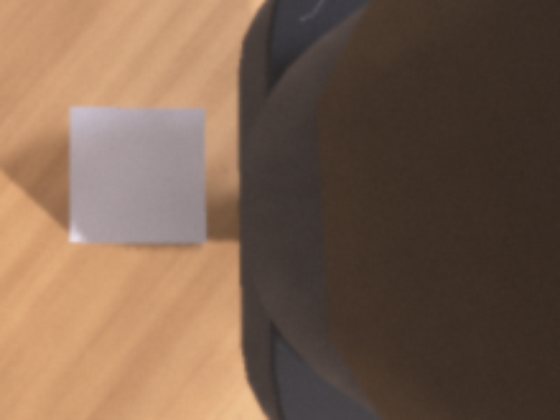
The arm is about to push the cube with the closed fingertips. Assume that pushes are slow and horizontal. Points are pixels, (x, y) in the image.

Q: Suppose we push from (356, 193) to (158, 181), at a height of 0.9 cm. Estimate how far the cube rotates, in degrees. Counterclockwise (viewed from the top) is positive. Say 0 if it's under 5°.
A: 0
